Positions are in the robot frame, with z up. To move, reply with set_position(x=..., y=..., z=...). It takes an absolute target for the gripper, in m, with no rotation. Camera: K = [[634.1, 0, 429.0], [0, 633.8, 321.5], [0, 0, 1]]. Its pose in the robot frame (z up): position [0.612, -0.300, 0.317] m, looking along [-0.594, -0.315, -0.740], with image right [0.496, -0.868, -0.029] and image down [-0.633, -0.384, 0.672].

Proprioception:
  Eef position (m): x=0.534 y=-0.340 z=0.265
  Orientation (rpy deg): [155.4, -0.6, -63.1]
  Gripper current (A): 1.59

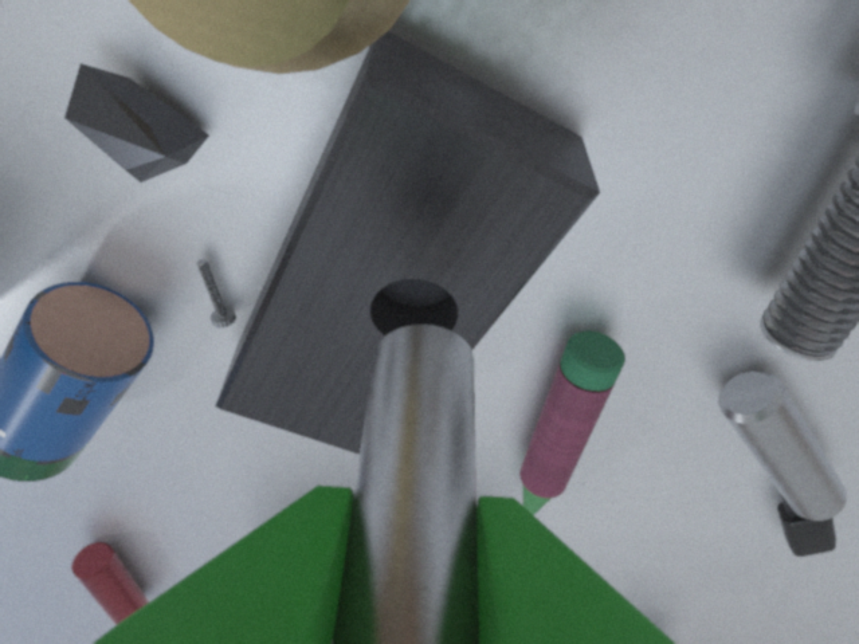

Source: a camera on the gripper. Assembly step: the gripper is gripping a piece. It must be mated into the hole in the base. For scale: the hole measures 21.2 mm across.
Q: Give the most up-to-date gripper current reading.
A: 1.59 A
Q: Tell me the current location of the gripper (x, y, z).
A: x=0.534 y=-0.340 z=0.265
